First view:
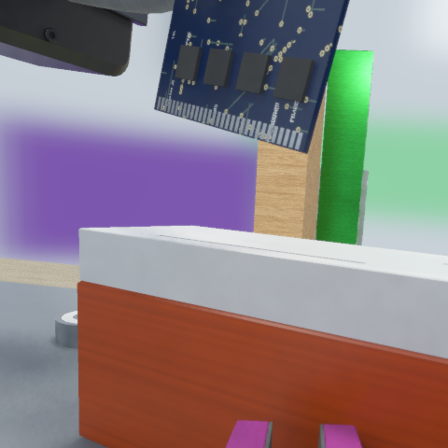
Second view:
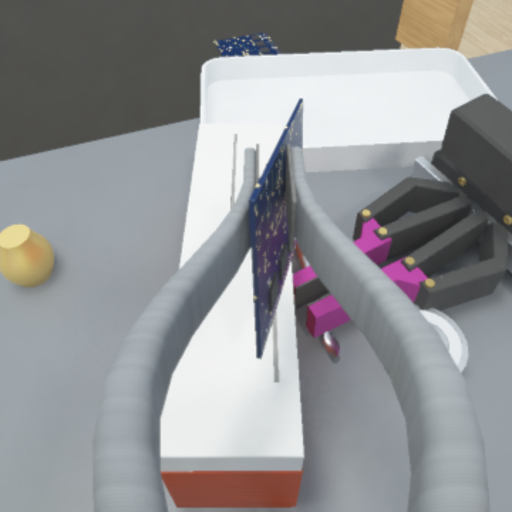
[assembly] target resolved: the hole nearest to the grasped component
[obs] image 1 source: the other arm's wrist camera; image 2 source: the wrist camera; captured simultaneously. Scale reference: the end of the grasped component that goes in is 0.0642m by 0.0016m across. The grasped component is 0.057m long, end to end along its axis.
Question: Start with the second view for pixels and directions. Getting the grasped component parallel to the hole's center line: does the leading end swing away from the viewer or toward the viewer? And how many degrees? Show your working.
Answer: If it were straight, the grasped component would be seen about 33° from end-on
It's seen about 46° from end-on
Its top leans 46 - 33 = 13° away from the viewer, so its leading end points toward the viewer
Answer: Away, 13°
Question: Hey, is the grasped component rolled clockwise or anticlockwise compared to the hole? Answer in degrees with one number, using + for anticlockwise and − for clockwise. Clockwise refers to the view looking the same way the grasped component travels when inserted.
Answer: -15
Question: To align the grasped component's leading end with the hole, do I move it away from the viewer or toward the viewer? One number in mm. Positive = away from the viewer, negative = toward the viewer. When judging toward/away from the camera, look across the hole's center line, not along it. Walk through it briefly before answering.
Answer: The second view: leading end at (282, 284), hole at (274, 303)
The first view: leading end at (218, 128), hole at (250, 247)
Let g be the gap along the axis, d the offset away from the second view's camera, and s the offset to the right in the second view
s ≈ 2.7 mm
In the second view it looks 6.6 mm out along the axis: 0.51 g + 0.86 d - 0.01 s = 6.6
In the first view it looks 30.2 mm out along the axis: 0.99 g - 0.07 d - 0.09 s = 30.2
Solving: g = 30.0 mm, d = -10.1 mm
Answer: 10.1
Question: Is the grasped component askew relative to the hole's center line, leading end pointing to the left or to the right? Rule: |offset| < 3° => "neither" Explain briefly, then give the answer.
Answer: Leading end at (282, 284)
50 mm back along its center line: (281, 161)
If it were straight, that would be at (287, 184)
The difference has a component of 6.7 px to the left
At about 3.44 px/mm, that's 6.7 / 3.44 = 1.9 mm
Its top leans asin(1.9 / 50) = 2° that way, so its leading end points to the right
Answer: neither
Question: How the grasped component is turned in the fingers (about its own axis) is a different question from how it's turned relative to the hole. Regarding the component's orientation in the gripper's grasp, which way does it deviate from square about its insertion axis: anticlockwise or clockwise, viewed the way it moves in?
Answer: Clockwise
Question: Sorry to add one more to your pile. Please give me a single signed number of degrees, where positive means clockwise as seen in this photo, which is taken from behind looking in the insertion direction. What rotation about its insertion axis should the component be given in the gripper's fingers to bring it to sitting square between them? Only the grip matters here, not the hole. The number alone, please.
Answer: -15
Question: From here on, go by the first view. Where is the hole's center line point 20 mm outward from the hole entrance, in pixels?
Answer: (254, 170)
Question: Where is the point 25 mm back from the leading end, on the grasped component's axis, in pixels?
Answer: (241, 25)
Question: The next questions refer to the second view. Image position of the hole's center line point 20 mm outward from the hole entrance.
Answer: (275, 275)
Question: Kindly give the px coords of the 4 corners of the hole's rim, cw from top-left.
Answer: (269, 242), (274, 242), (279, 380), (273, 380)
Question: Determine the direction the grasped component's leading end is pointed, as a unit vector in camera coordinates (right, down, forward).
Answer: [0.03, 0.86, 0.51]
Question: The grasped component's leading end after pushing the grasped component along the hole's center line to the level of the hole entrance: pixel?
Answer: (279, 326)
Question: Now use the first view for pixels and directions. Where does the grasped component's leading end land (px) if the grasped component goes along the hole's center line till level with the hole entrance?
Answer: (214, 243)
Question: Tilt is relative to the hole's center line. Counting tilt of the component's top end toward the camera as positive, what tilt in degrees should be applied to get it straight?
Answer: -6°
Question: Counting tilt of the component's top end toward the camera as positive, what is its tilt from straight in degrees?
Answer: 6°
